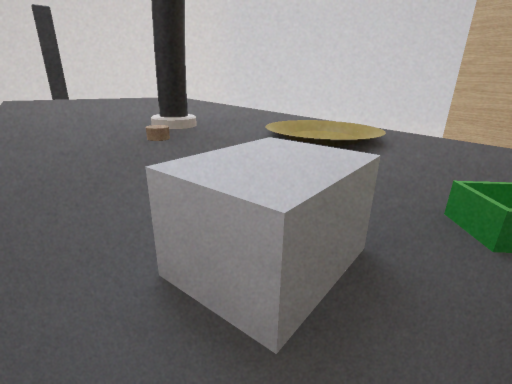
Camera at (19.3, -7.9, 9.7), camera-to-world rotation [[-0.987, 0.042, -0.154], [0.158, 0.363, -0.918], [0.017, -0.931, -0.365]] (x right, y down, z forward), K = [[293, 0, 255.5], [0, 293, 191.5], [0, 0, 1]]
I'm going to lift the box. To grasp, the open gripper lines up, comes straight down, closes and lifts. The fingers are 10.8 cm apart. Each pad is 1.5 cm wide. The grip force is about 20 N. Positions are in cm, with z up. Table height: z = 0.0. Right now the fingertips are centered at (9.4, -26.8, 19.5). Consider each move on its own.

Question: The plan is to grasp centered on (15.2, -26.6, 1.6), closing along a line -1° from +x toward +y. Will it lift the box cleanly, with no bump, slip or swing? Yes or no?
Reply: No

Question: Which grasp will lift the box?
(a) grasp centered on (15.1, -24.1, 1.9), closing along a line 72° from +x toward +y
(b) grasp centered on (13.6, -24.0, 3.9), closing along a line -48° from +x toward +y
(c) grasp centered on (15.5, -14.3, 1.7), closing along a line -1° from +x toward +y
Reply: (b)

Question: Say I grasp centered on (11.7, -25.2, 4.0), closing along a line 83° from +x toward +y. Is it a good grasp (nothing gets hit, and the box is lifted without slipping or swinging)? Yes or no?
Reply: No
